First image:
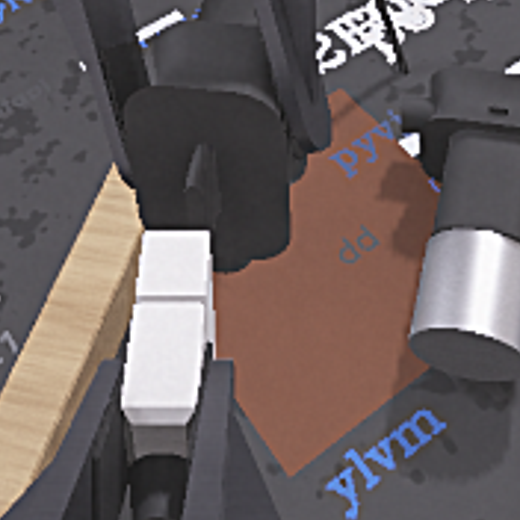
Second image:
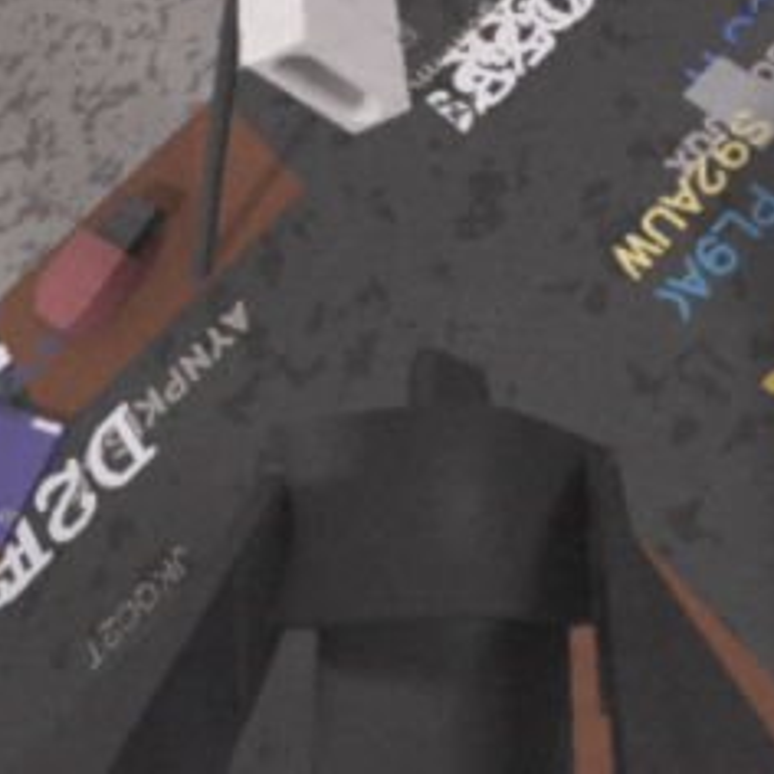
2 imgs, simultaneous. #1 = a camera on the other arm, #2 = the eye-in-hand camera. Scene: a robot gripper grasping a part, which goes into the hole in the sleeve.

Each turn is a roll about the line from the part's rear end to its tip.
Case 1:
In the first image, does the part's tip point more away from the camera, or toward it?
Toward
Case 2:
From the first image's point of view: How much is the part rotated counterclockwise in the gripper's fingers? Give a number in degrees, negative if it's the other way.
-23
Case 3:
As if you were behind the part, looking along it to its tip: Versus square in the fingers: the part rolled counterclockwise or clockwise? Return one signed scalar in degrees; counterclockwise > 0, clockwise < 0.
23
